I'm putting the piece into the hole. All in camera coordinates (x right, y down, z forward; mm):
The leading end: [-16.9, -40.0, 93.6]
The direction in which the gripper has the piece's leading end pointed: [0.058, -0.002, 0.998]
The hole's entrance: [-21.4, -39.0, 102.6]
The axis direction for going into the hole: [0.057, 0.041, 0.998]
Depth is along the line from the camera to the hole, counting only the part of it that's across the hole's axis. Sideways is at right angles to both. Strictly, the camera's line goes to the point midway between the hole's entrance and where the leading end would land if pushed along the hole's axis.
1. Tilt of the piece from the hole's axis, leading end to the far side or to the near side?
far side

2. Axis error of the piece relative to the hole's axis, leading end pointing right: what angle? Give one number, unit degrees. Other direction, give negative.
+1

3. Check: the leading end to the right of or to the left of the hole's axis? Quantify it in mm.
4.7 mm right
